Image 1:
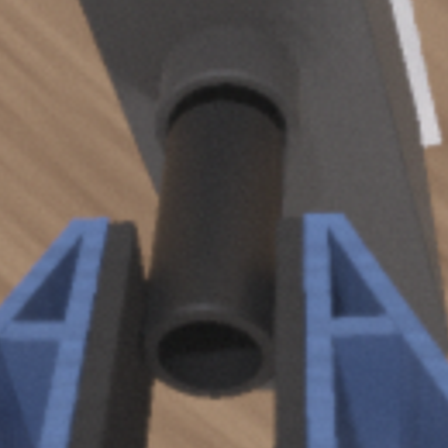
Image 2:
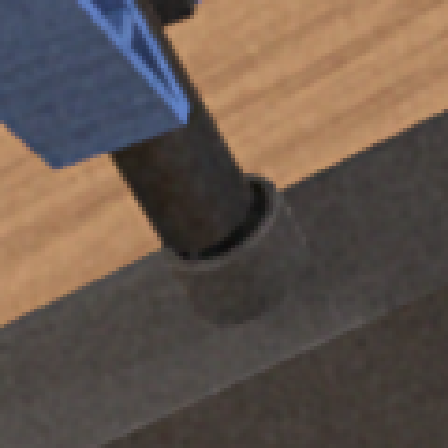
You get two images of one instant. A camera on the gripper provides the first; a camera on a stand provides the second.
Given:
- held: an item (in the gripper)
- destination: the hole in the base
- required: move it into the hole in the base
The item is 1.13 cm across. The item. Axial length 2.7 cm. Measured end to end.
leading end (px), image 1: [225, 148]
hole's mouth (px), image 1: [227, 133]
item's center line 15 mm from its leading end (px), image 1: [217, 255]
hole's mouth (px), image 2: [218, 219]
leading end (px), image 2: [205, 213]
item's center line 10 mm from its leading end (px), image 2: [163, 142]
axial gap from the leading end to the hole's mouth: 1 mm
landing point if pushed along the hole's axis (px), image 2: [209, 221]
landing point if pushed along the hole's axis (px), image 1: [226, 141]
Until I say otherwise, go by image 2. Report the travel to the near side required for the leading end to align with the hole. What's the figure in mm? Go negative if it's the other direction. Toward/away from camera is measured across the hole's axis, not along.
1
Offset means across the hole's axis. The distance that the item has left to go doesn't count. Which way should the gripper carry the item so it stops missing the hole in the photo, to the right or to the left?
It should carry it to the right.
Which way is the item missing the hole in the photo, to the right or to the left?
It's missing it to the left.
